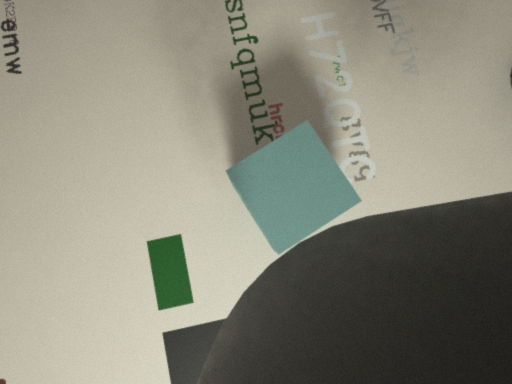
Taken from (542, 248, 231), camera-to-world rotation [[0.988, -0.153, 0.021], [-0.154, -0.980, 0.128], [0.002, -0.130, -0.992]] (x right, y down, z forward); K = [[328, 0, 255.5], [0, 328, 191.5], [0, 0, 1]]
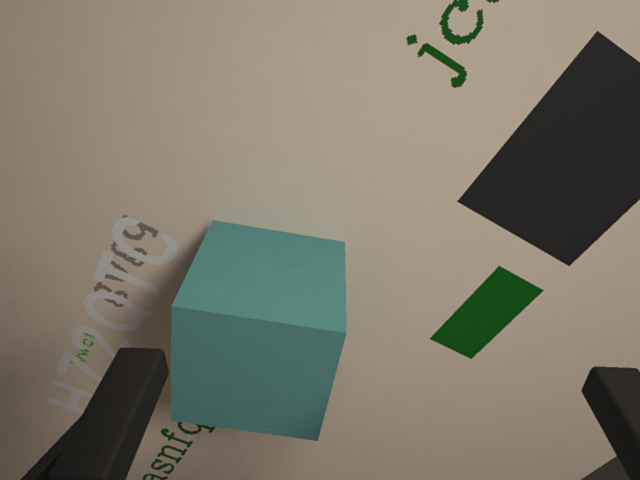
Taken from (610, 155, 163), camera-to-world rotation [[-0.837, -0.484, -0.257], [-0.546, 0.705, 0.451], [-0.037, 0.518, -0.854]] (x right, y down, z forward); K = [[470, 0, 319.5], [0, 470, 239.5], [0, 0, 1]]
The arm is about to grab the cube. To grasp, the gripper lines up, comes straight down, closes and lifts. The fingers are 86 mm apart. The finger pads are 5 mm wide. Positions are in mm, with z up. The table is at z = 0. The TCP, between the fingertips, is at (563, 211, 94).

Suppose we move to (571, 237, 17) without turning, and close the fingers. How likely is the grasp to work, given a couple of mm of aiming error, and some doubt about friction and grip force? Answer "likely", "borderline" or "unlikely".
unlikely

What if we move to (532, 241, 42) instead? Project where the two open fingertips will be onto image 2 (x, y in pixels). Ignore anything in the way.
(260, 339) and (510, 349)

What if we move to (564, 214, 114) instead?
(121, 457) and (622, 479)

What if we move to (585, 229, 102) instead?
(18, 401) and (452, 419)

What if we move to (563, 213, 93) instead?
(166, 361) and (575, 378)

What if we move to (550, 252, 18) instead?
(218, 293) and (437, 301)

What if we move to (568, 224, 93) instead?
(127, 382) and (521, 398)
